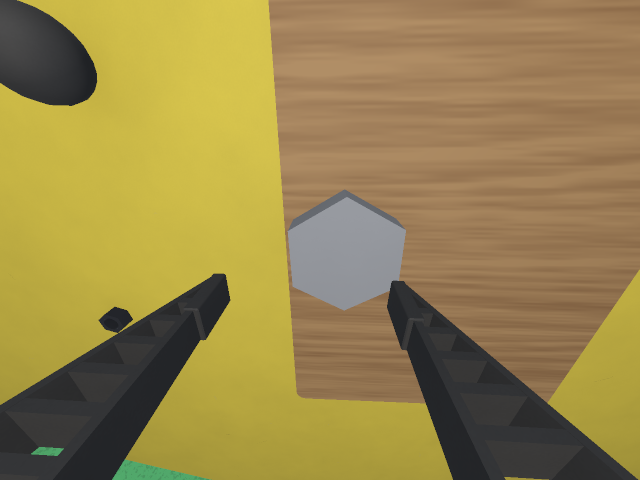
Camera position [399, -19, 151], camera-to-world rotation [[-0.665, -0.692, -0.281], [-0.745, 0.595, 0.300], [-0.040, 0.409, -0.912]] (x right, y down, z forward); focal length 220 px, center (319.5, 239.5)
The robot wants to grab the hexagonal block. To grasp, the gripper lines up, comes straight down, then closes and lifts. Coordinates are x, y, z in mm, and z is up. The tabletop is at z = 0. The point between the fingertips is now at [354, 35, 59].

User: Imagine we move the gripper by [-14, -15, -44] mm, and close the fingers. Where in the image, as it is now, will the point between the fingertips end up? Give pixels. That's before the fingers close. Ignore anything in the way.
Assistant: [342, 252]

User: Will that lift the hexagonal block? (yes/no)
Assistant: yes

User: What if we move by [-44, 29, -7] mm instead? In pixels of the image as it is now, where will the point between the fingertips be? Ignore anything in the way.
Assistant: [322, 351]

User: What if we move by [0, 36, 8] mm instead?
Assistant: [256, 336]

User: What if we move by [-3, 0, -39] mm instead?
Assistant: [316, 258]

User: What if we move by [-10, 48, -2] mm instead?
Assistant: [261, 340]
